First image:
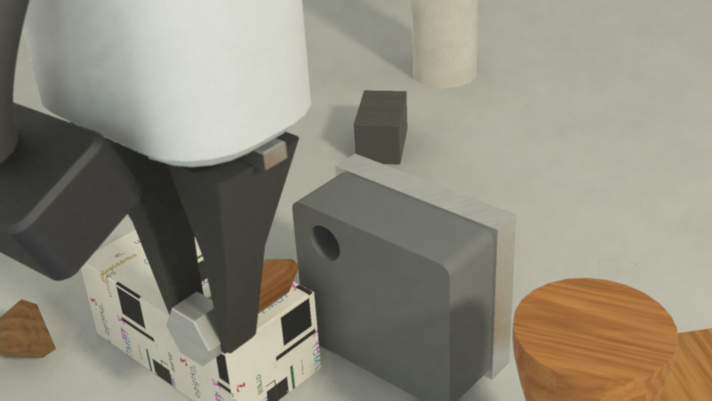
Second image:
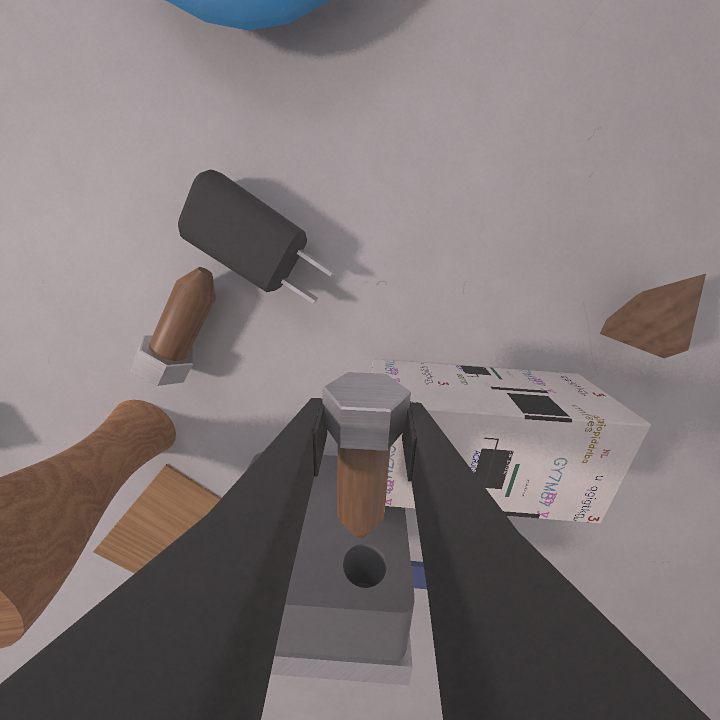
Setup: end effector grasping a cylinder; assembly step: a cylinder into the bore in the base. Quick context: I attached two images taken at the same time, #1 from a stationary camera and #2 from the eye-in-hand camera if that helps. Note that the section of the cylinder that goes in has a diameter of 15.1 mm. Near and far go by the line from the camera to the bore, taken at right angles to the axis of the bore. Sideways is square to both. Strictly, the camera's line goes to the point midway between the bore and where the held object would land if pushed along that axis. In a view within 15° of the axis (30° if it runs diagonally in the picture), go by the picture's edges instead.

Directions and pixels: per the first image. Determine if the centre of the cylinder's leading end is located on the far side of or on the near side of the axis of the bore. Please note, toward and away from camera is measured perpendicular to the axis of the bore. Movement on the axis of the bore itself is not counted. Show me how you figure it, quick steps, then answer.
The first image: tip at [293, 264], bore at [324, 243]
The second image: tip at [359, 530], bore at [364, 564]
Let g be the gap along the axis, d the offset away from the first image's camera, and s the offset downward in the first image
s ≈ -0.1 mm
In the first image it looks 14.6 mm out along the axis: 0.81 g + 0.58 d = 14.6
In the second image it looks -2.2 mm across the axis (right is positive): 0.7 d - 0.72 s = -2.2
Solving: g = 20.3 mm, d = -3.2 mm
Final answer: Near side
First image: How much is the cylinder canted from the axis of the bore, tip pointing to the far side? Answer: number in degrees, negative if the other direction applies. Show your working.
Tip at [293, 264]
50 mm back along its center line: [192, 333]
If it were straight, that would be at [193, 333]
The difference has a component of 0.3 px to the far side
At about 1.31 px/mm, that's 0.3 / 1.31 = 0.2 mm
Its back end leans asin(0.2 / 50) = 0° that way
Final answer: 0
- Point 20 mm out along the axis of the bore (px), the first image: [289, 267]
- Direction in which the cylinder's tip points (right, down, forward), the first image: [0.65, -0.43, 0.62]
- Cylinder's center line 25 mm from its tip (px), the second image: [362, 470]
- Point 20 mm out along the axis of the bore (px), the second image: [366, 525]
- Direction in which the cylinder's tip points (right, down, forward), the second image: [-0.03, 0.92, 0.38]
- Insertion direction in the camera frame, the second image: [-0.03, 0.92, 0.39]
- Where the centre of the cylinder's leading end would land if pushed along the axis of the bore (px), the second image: [358, 570]
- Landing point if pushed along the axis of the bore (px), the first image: [328, 240]
